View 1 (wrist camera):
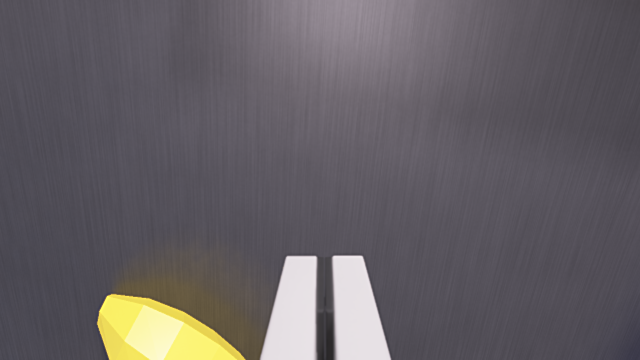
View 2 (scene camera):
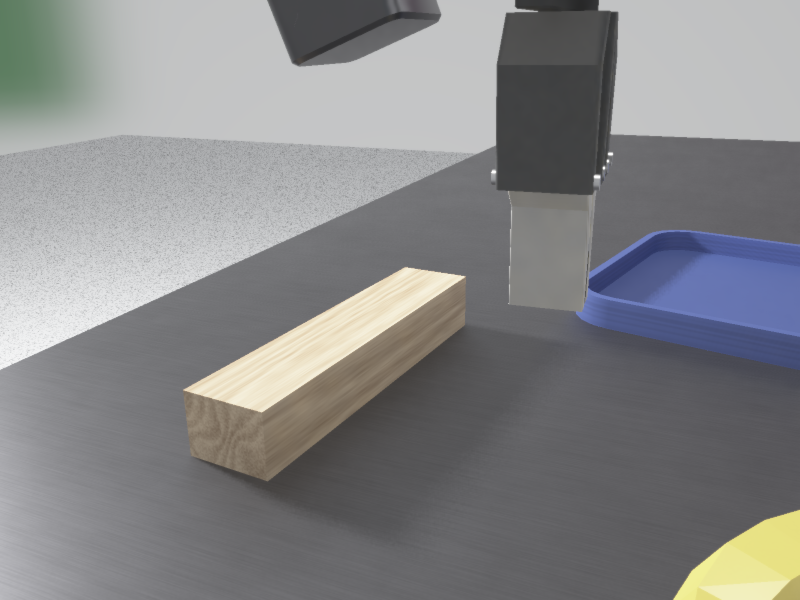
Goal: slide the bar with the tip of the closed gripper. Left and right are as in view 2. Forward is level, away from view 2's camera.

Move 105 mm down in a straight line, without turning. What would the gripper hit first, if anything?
The table
